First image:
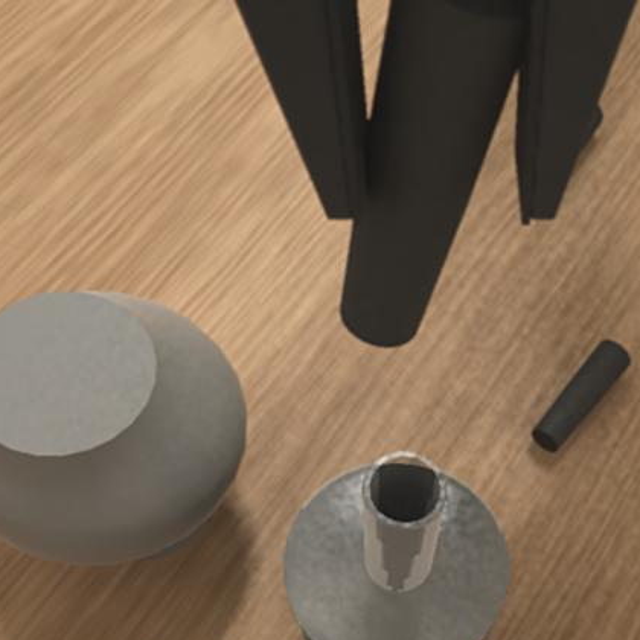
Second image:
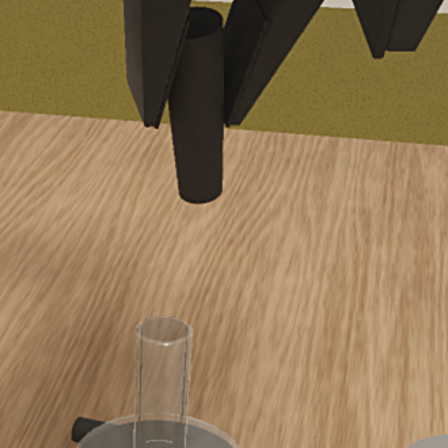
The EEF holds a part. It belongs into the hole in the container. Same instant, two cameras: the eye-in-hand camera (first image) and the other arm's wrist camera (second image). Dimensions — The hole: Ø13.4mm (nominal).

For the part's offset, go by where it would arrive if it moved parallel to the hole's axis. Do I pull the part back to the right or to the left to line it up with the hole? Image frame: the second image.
left
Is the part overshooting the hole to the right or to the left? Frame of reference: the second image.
right
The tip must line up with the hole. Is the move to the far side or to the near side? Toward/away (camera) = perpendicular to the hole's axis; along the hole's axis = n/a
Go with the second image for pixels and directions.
far side
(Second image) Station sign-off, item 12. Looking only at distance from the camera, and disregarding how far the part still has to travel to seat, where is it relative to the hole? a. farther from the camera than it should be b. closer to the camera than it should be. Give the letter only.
b
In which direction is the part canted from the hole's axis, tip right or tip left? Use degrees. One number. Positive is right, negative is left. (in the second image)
6
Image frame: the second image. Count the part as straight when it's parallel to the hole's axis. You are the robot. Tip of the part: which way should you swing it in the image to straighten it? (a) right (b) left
b
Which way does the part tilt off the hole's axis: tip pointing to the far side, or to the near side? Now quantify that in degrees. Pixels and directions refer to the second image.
14° to the far side
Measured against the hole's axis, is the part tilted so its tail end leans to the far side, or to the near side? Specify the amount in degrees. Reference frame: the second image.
14° to the near side
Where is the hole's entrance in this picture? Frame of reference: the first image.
[405, 489]
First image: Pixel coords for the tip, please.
[379, 316]
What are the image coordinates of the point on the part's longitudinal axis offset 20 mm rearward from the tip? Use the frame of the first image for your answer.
[412, 196]
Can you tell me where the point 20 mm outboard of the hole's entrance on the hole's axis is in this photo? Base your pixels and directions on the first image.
[409, 444]
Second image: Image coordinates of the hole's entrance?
[164, 329]
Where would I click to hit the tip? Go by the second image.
[200, 190]
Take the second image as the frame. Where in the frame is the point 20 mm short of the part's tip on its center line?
[196, 121]
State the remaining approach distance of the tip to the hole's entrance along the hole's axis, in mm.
44.2 mm
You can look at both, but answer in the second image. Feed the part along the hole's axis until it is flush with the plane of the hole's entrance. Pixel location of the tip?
[191, 340]
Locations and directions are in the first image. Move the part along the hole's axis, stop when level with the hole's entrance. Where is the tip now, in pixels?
[378, 449]
